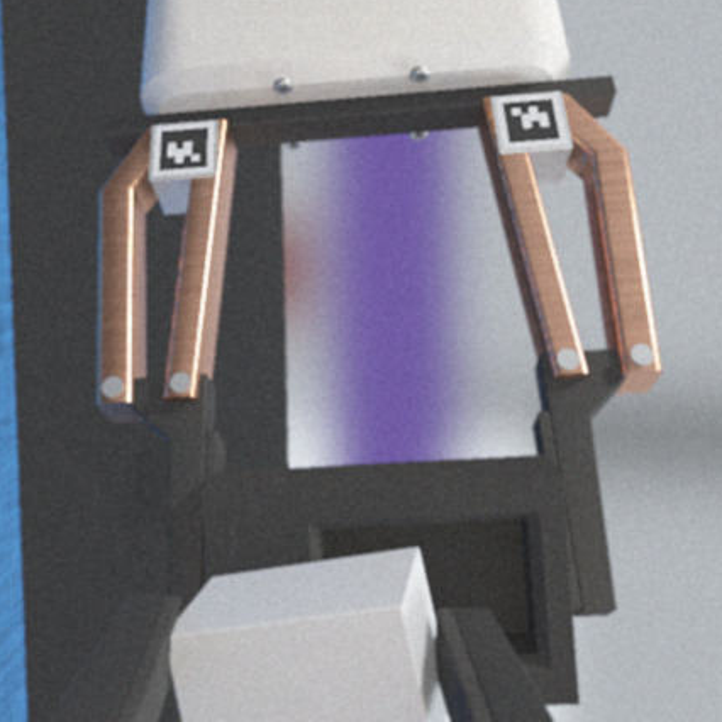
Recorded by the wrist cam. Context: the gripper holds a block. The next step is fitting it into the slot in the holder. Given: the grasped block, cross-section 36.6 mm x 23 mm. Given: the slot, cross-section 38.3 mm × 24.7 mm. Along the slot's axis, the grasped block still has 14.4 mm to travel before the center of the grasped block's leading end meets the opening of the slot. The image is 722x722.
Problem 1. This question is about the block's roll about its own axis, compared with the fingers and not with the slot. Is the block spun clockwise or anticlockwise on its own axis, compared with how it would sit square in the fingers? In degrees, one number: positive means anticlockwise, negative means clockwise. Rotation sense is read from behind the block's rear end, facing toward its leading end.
+15

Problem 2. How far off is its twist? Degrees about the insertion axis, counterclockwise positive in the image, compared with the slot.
+9

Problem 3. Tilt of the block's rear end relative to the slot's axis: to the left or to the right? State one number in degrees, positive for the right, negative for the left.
-9

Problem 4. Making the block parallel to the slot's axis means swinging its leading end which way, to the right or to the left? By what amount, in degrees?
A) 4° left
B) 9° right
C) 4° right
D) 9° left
D

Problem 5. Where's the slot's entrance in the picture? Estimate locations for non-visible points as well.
[428, 595]

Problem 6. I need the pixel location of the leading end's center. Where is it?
[328, 629]

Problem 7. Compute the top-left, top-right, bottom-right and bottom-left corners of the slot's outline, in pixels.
[319, 532], [529, 523], [539, 659], [329, 666]

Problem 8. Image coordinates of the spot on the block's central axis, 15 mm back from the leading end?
[308, 672]

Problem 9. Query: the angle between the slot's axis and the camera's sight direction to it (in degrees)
22

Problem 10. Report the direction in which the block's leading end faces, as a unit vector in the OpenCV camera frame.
[0.23, -0.01, 0.97]

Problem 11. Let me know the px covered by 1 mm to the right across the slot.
5.5

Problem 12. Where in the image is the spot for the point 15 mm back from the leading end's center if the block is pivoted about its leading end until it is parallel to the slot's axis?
[323, 673]

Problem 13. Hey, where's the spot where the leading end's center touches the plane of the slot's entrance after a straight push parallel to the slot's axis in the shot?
[331, 595]

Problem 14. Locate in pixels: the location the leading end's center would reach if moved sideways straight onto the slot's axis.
[434, 630]
